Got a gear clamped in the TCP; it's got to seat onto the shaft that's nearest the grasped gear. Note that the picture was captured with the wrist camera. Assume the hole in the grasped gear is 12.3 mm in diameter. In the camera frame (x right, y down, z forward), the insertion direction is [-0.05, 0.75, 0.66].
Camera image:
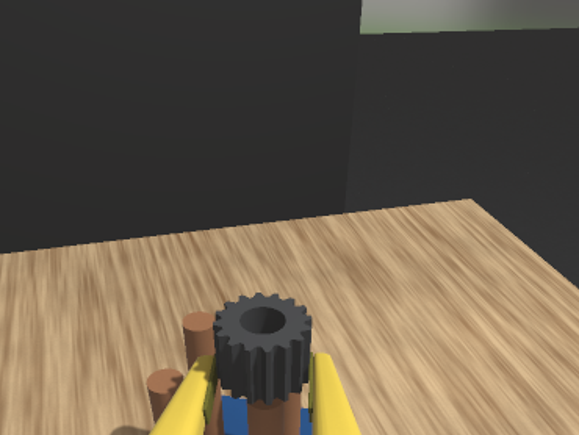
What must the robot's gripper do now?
It's lined up and straight, so push it straight on.
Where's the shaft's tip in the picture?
(265, 396)
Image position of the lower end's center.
(263, 373)
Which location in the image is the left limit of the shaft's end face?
(246, 396)
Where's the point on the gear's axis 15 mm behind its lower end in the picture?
(263, 331)
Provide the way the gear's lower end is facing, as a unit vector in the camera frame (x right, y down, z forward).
[-0.04, 0.75, 0.66]
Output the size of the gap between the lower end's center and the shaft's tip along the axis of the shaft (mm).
9 mm
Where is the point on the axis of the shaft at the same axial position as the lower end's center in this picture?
(265, 373)
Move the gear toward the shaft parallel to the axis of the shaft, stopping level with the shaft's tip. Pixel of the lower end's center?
(264, 396)
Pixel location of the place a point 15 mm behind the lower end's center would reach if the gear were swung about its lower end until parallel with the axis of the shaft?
(263, 331)
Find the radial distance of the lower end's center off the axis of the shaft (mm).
0 mm
